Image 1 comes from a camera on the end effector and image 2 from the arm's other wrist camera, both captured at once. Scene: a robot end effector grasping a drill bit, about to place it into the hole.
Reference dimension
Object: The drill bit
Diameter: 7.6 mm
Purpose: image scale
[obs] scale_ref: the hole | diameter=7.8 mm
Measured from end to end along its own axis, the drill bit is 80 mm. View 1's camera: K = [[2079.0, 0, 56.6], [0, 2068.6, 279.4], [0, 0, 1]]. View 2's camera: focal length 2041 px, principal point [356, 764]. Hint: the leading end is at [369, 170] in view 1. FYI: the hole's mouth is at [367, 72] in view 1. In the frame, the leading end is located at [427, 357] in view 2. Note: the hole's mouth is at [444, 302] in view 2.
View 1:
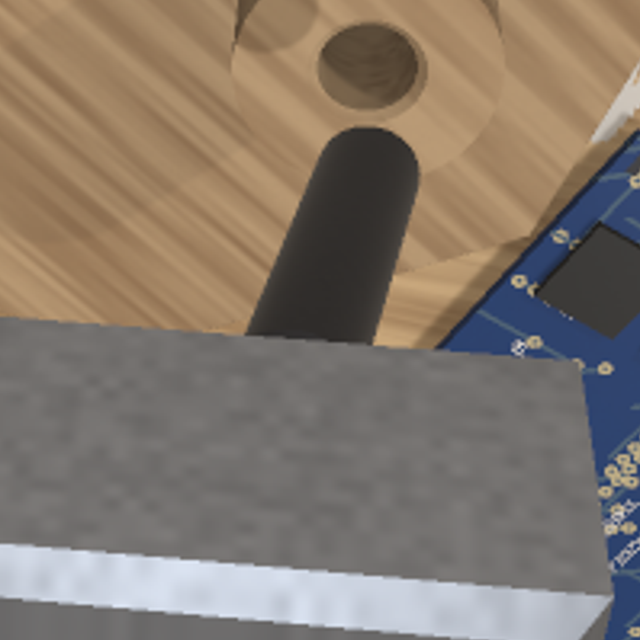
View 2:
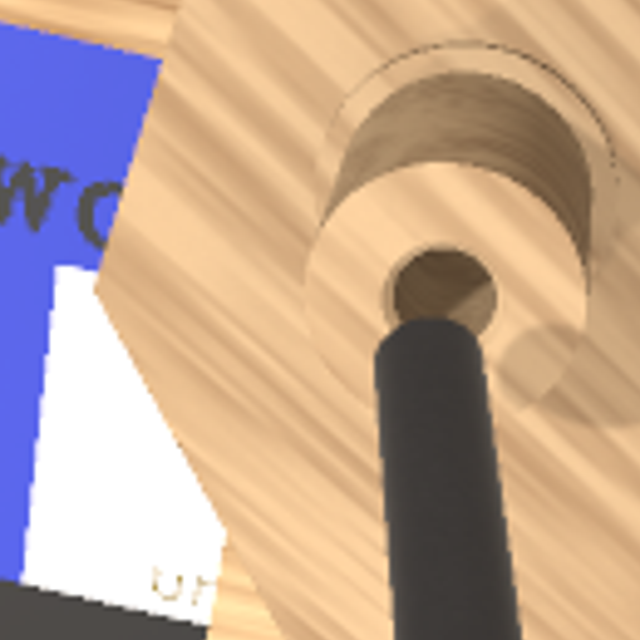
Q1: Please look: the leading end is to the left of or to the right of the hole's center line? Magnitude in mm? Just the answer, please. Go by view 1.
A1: 0 mm
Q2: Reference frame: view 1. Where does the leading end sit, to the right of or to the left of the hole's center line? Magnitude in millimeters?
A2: 0 mm
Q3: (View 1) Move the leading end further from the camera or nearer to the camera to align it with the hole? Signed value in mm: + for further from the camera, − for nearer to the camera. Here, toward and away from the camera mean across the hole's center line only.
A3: -1
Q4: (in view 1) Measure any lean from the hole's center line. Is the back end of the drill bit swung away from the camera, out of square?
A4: No
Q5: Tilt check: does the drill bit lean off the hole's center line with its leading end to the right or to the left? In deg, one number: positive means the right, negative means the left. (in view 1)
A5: 8
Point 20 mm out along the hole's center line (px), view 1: [369, 214]
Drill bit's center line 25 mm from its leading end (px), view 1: [318, 313]
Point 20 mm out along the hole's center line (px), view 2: [420, 422]
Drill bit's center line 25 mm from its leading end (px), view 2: [453, 599]
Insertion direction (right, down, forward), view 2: [0.11, -0.58, 0.81]
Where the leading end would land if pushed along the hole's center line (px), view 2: [442, 286]
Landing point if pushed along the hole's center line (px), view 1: [368, 86]
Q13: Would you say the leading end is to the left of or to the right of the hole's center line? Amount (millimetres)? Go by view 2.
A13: 0 mm
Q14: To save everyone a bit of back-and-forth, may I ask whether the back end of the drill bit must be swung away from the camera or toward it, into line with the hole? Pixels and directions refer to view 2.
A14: Toward
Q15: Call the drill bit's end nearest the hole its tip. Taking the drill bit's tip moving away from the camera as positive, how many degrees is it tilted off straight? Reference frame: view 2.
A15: -9°
